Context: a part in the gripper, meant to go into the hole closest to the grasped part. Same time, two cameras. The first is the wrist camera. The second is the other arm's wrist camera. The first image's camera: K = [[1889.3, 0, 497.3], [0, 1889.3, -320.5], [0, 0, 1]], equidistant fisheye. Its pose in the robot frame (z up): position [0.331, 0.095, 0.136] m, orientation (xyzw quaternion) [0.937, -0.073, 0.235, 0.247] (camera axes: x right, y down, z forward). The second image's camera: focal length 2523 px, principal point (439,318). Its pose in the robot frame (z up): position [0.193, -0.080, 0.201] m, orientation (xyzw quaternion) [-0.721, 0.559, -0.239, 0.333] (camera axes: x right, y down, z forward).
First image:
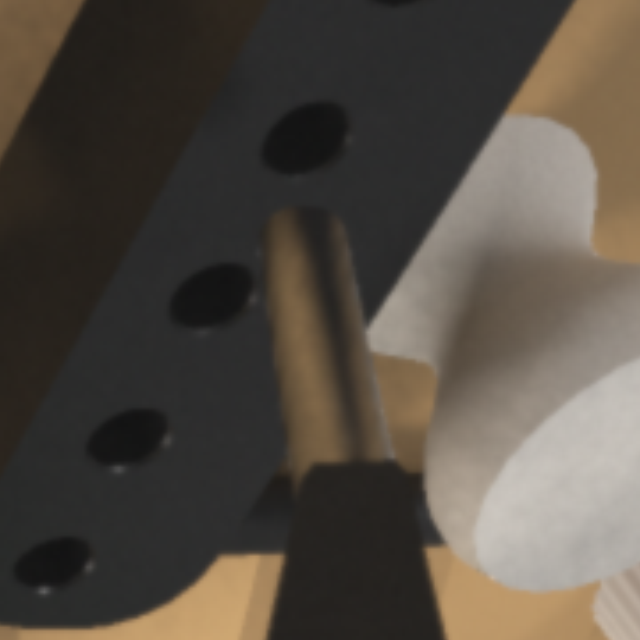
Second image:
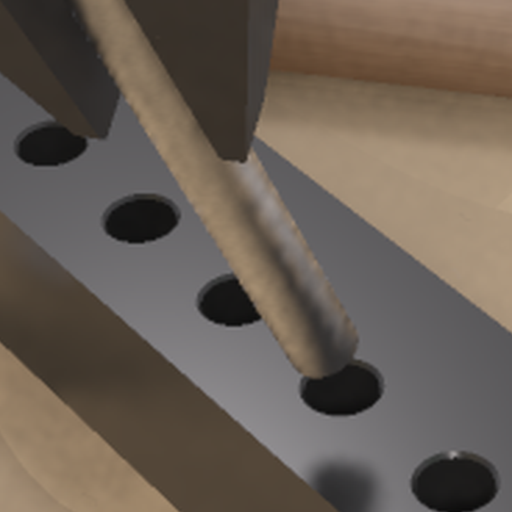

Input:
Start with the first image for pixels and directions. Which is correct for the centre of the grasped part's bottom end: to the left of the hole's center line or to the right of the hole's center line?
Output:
Left
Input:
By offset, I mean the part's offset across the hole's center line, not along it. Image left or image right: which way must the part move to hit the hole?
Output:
Image right
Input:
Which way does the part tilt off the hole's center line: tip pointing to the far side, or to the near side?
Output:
Far side
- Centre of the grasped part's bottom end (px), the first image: (301,241)
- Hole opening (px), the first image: (307,142)
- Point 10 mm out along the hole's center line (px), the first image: (358,216)
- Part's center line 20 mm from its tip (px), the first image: (329,399)
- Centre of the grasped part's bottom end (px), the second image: (323,346)
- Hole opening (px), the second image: (341,386)
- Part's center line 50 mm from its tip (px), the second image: (130,25)
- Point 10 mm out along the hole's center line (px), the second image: (336,314)
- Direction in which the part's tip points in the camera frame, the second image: [0.28, 0.54, 0.79]
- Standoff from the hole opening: 10.2 mm
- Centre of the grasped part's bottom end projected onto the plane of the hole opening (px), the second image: (329,421)
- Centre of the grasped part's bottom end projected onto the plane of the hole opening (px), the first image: (252,164)
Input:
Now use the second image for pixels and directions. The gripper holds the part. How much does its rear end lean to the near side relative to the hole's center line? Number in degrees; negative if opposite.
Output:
13
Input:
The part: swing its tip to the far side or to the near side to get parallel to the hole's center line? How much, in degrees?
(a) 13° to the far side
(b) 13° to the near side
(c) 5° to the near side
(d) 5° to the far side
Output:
b
